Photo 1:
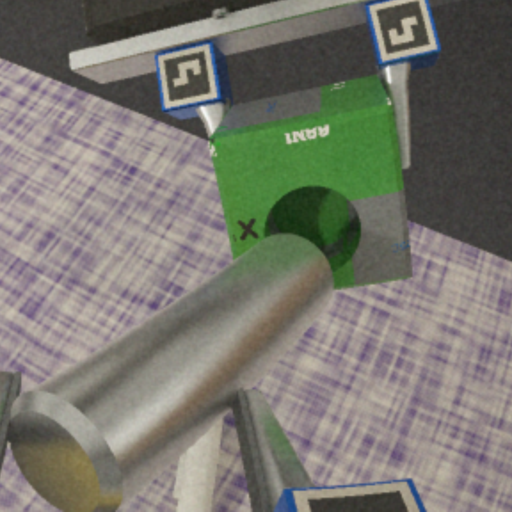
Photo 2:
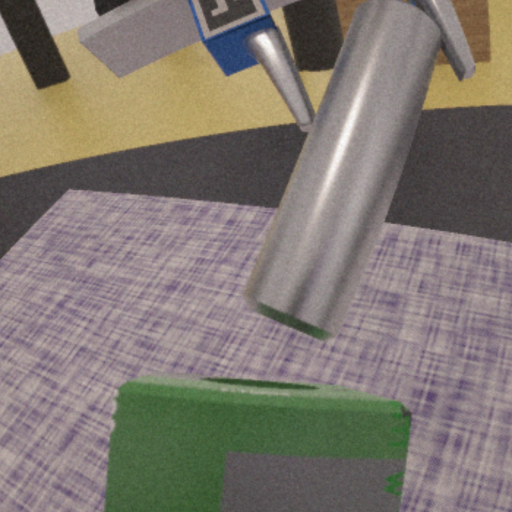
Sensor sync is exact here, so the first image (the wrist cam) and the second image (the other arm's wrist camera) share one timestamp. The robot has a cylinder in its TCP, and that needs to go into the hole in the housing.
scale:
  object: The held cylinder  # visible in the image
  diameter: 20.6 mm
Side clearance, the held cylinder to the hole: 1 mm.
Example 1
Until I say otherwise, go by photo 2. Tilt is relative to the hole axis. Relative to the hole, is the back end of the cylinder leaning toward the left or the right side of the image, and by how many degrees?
Toward the right side, 19 degrees
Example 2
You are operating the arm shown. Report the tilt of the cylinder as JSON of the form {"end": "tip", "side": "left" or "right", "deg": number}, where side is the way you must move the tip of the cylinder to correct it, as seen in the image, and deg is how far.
{"end": "tip", "side": "right", "deg": 19}
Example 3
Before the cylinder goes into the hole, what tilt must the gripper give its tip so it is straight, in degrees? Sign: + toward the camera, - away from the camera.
+5°
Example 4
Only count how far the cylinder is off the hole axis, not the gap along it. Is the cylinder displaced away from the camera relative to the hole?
Yes
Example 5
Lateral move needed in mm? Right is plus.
-4 mm
